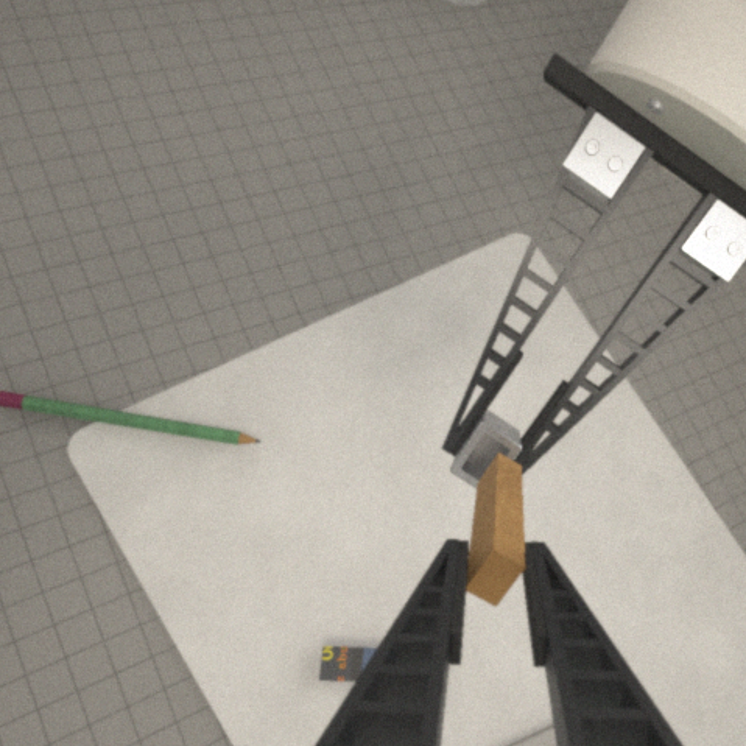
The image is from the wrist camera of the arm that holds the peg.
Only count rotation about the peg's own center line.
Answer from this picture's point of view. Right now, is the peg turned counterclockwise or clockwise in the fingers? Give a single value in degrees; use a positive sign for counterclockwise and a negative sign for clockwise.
-30
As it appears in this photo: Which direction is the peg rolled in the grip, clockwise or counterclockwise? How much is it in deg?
Clockwise, 30 deg
